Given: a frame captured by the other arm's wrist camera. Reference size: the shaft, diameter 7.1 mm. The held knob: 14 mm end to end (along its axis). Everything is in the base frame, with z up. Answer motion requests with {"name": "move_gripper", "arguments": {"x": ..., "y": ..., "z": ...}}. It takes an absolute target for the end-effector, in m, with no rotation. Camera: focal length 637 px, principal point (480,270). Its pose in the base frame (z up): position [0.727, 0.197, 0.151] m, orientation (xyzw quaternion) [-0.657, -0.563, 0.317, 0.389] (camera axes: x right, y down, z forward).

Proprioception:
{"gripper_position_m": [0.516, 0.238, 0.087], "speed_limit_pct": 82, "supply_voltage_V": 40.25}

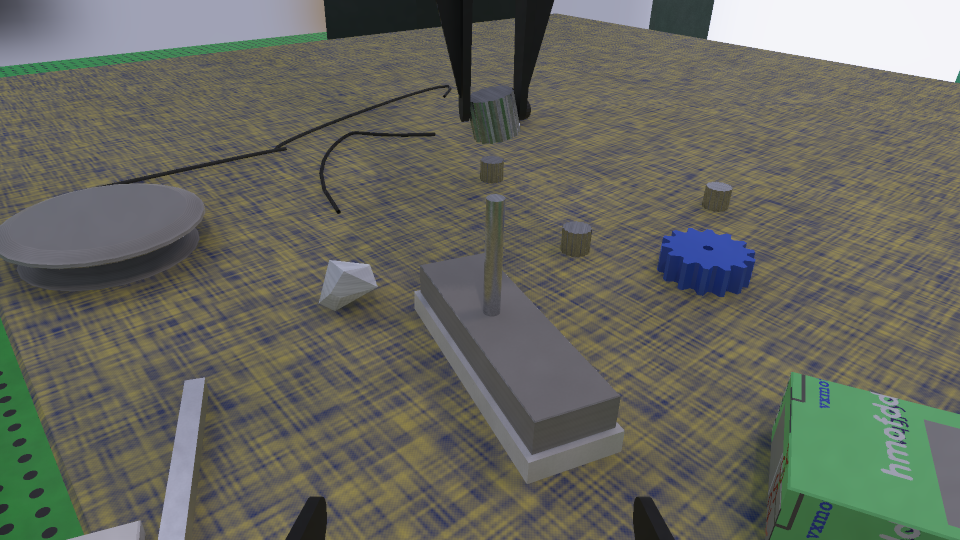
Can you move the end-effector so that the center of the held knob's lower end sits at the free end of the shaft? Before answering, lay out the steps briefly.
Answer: Now at [0.516, 0.238, 0.087]
Move by [-0.002, 0.001, -0.025]
x: 0.516 - 0.002 = 0.514
y: 0.238 + 0.001 = 0.239
z: 0.087 - 0.025 = 0.062
So: {"name": "move_gripper", "arguments": {"x": 0.514, "y": 0.239, "z": 0.062}}
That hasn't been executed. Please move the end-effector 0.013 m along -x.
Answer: {"name": "move_gripper", "arguments": {"x": 0.503, "y": 0.238, "z": 0.087}}
